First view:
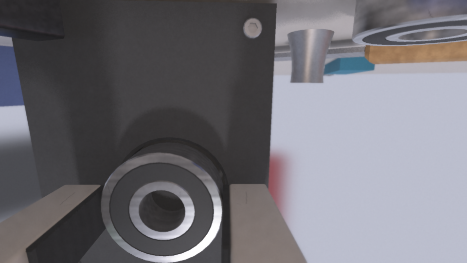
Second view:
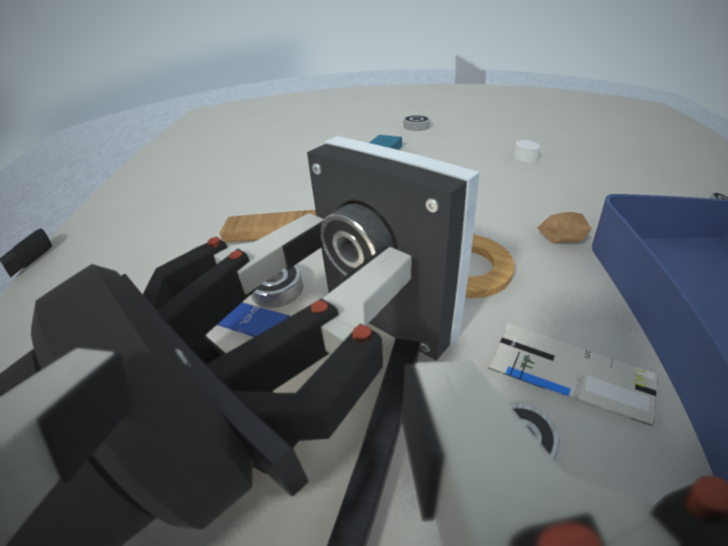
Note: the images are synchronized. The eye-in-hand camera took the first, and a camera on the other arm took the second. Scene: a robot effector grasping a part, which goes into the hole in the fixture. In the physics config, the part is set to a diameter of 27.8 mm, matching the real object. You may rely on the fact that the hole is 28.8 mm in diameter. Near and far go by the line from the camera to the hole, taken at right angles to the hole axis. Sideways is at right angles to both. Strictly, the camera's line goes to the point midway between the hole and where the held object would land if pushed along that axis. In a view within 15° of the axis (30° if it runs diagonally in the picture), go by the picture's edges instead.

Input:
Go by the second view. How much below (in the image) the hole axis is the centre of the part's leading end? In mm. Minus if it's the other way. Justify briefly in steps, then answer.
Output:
Leading end at (363, 238), hole at (364, 237)
Gap along the axis ≈ 0.6 mm
Pushed straight in, it lands at (364, 237)
Its miss has a component of 0.4 px toward the bottom of the picture
Scale that way ≈ 2.71 px/mm
Offset = 0.4 / 2.71 = 0.1 mm
Answer: 0.1

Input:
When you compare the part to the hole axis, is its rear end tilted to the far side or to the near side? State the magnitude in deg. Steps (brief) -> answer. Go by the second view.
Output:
If it were straight, the part would be seen about 53° from end-on
It's seen about 53° from end-on
Its rear end leans 53 - 53 = 0°
Answer: 0 deg

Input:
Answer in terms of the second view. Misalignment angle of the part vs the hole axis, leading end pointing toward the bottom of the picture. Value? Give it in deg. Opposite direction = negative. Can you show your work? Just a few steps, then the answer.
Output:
Leading end at (363, 238)
10 mm back along its center line: (345, 251)
If it were straight, that would be at (345, 251)
The difference has a component of 0.1 px toward the bottom of the picture
At about 2.83 px/mm, that's 0.1 / 2.83 = 0.0 mm
Its rear end leans asin(0.0 / 10) = 0° that way
Answer: 0

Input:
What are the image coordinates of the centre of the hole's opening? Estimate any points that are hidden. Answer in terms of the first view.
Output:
(172, 192)

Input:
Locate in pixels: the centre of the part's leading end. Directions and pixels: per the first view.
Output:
(171, 192)

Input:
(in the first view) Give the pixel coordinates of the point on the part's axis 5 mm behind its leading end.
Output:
(166, 202)

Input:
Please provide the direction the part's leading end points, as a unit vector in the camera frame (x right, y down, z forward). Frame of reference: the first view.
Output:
[-0.03, -0.21, 0.98]

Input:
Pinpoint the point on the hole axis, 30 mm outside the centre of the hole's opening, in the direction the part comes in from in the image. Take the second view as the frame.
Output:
(305, 279)

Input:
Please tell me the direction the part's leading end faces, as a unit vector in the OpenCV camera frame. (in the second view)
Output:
[0.65, -0.51, 0.56]

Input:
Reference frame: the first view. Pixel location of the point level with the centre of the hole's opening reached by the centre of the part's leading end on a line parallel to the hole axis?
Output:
(172, 191)
